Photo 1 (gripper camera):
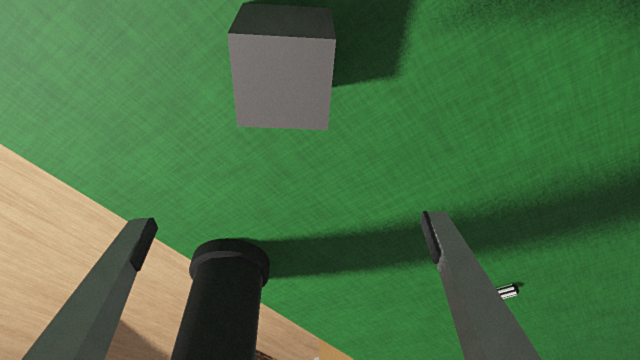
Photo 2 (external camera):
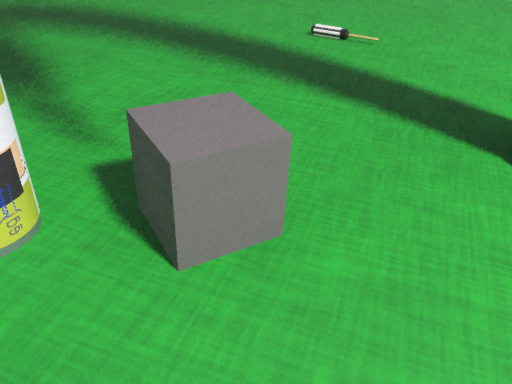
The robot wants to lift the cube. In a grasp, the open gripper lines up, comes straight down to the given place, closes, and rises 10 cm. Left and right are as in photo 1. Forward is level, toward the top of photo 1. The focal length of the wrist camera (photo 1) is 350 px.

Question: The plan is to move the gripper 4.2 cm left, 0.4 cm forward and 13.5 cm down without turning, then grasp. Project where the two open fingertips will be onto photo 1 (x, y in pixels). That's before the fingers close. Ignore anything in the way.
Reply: (157, 65) and (310, 62)

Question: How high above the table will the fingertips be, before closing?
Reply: 2.3 cm

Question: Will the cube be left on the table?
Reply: Yes.

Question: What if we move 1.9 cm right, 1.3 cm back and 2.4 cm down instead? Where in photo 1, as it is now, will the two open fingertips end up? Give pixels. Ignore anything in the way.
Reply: (225, 200) and (444, 195)

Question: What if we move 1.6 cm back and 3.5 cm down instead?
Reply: (190, 190) and (397, 185)
